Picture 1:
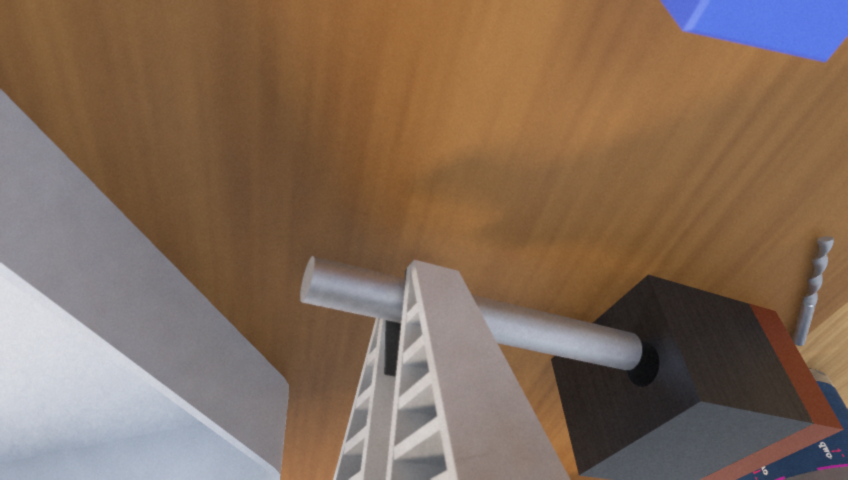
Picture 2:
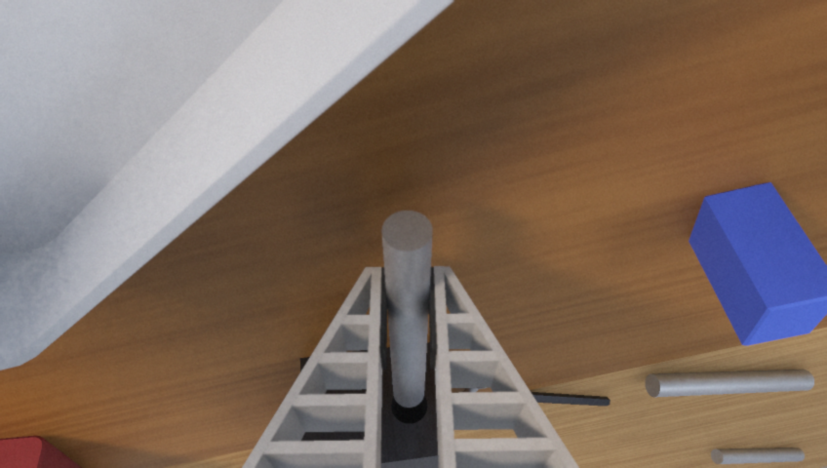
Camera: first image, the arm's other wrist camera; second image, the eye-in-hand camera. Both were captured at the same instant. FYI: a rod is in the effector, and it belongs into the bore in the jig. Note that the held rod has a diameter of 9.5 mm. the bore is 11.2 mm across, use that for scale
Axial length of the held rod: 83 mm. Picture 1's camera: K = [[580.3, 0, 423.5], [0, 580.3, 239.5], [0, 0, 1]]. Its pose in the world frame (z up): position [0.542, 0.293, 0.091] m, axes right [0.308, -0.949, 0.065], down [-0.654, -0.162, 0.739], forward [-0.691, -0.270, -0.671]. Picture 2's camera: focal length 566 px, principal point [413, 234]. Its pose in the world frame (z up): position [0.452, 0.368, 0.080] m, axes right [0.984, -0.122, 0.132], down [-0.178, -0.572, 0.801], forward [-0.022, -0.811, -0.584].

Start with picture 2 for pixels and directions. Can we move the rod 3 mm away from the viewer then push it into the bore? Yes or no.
No. That move goes the wrong way. Shift the rod 3 mm toward the viewer. Then push it straight in.
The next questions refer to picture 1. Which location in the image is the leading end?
[628, 351]
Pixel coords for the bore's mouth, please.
[642, 364]
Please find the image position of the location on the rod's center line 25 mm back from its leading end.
[546, 332]
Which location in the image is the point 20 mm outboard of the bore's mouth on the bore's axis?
[578, 350]
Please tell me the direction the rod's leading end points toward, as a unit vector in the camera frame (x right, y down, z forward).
[0.90, 0.24, 0.35]
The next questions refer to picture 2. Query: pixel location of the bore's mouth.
[409, 405]
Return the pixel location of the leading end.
[408, 392]
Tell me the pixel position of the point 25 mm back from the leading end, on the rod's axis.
[408, 358]
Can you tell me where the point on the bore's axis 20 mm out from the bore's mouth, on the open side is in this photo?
[409, 380]
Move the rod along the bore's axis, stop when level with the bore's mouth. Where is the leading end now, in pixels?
[408, 396]
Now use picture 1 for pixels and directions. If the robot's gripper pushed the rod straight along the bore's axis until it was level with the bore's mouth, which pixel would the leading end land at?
[639, 353]
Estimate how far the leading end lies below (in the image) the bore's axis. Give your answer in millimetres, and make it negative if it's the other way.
-2
